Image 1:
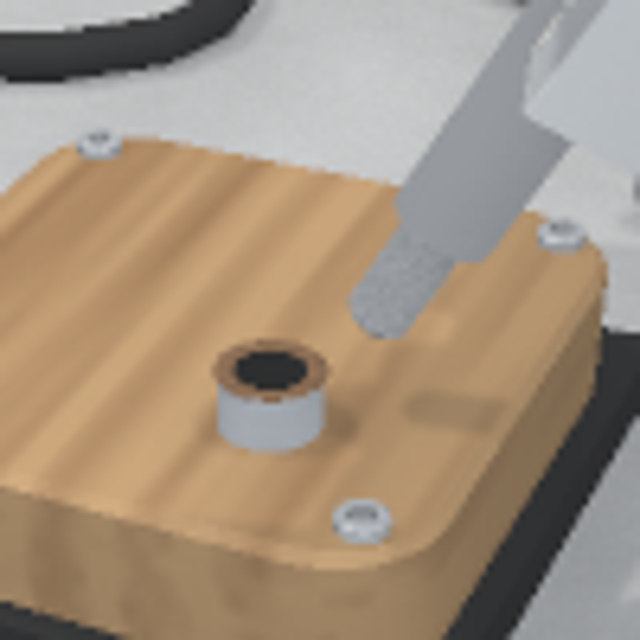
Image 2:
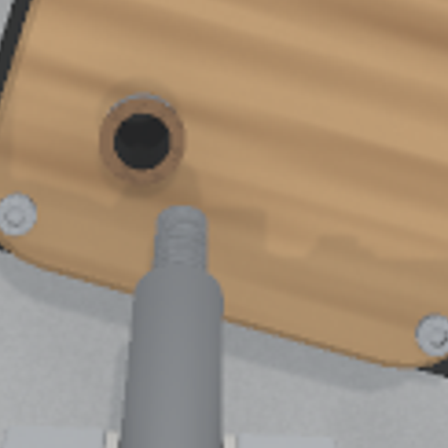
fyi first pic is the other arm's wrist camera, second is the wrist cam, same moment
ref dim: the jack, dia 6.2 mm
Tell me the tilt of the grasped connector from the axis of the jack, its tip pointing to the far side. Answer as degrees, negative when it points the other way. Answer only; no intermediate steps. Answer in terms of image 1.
7

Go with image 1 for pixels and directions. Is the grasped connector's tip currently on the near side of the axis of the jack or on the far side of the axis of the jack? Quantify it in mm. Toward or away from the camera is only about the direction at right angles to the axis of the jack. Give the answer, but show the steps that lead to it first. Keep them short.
Tip at (372, 321), jack at (270, 370)
Gap along the axis ≈ 2.6 mm
Pushed straight in, it lands at (371, 349)
Its miss has a component of 23.5 px to the far side
Scale that way ≈ 6.48 px/mm
Offset = 23.5 / 6.48 = 3.6 mm
=> far side, 3.6 mm

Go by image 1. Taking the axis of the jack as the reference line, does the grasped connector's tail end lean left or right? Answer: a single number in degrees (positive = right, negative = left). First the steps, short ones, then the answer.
Tip at (372, 321)
20 mm back along its center line: (505, 136)
If it were straight, that would be at (384, 95)
The difference has a component of 122.4 px right
At about 13.39 px/mm, that's 122.4 / 13.39 = 9.1 mm
Its tail end leans asin(9.1 / 20) = 27° that way, so its tip points left
=> 27

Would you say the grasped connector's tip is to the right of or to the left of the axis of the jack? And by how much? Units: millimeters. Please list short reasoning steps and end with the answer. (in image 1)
Tip at (372, 321), jack at (270, 370)
Gap along the axis ≈ 2.6 mm
Pushed straight in, it lands at (371, 349)
Its miss has a component of 99.8 px right
Scale that way ≈ 12.32 px/mm
Offset = 99.8 / 12.32 = 8.1 mm
=> right, 8.1 mm
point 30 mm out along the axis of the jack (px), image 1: (278, 23)
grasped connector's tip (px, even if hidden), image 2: (182, 219)
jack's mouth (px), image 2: (142, 141)
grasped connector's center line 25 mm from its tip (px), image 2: (172, 416)
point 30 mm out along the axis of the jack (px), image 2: (144, 210)
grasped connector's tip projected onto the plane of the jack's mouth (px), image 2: (181, 213)

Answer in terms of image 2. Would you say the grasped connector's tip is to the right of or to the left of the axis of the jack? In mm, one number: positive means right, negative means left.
4.2

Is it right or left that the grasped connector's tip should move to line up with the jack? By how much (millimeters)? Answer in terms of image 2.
left, 4.2 mm

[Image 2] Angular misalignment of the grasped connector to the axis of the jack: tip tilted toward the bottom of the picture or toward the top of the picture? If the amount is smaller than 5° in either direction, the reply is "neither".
up

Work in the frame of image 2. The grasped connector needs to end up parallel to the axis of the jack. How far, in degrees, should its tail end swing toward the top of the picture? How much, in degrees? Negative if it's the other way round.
28

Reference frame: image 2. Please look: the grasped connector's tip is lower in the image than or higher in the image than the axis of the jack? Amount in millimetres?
lower, 7.8 mm
